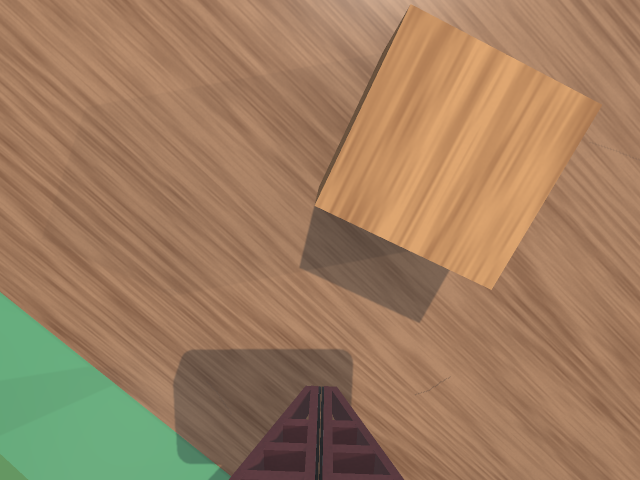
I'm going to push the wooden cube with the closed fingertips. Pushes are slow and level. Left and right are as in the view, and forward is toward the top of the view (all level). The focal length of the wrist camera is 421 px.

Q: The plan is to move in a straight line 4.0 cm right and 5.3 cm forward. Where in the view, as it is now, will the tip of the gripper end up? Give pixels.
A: [476, 213]

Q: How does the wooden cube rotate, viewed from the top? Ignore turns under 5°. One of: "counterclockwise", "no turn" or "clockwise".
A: counterclockwise

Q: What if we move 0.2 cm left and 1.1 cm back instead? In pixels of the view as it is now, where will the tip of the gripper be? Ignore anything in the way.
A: [313, 428]
